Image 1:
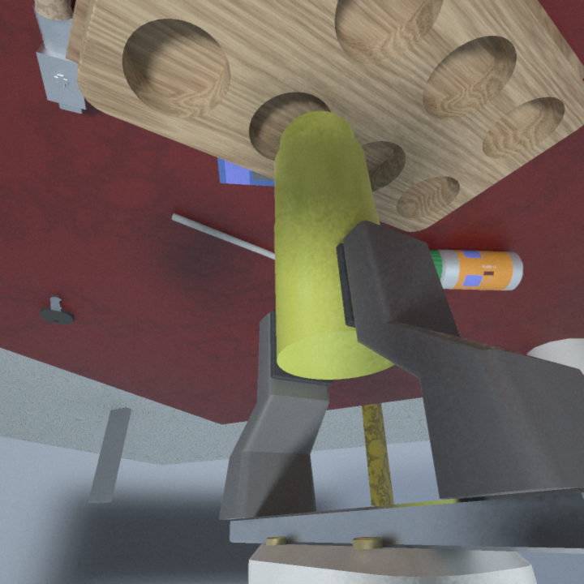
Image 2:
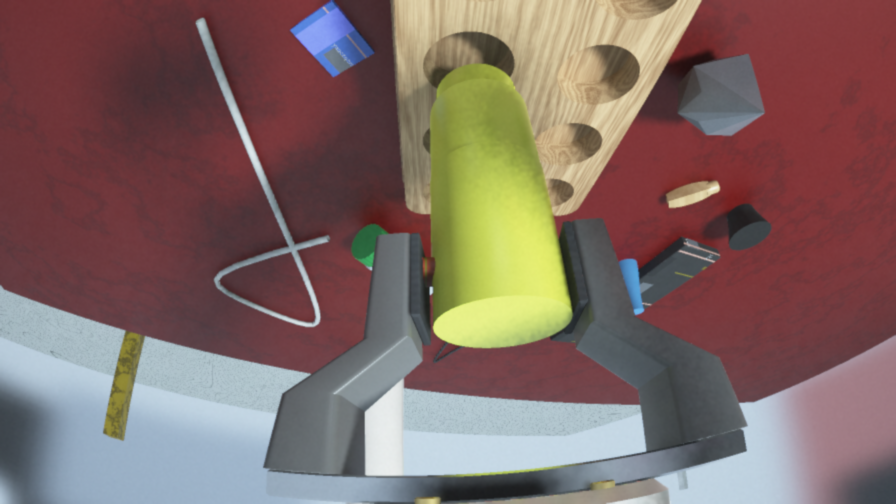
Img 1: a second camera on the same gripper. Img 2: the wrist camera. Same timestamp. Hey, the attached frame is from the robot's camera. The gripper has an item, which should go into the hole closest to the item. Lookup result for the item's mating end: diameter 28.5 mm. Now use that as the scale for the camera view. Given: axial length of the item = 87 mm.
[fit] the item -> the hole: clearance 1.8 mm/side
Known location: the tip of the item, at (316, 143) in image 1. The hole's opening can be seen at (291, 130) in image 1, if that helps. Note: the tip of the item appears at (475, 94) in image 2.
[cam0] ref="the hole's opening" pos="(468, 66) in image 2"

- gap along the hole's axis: 4.9 mm
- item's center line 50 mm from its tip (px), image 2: (489, 203)
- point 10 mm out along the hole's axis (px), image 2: (470, 86)
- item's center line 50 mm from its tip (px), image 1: (328, 247)
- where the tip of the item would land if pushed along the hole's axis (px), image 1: (314, 134)
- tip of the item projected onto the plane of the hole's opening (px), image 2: (474, 84)

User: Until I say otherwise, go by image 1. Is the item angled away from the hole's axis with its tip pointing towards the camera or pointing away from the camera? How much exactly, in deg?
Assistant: away, 7°

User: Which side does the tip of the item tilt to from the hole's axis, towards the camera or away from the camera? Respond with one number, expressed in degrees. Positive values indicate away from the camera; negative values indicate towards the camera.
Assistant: +7

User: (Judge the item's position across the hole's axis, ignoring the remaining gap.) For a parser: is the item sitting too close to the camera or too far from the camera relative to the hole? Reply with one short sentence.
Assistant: It is too far from the camera.

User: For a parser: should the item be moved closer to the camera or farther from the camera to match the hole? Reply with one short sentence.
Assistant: It should be moved closer to the camera.
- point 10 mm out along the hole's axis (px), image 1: (295, 149)

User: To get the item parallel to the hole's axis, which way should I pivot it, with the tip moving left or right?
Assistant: left
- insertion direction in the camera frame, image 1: [-0.15, -0.89, 0.43]
